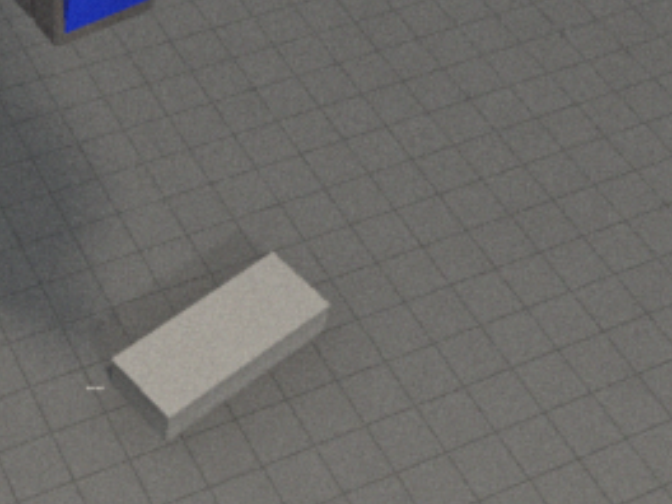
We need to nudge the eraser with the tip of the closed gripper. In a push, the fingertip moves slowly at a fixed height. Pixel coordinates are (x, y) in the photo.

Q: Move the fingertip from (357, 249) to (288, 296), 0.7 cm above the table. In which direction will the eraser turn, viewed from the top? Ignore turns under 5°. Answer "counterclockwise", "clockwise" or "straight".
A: straight
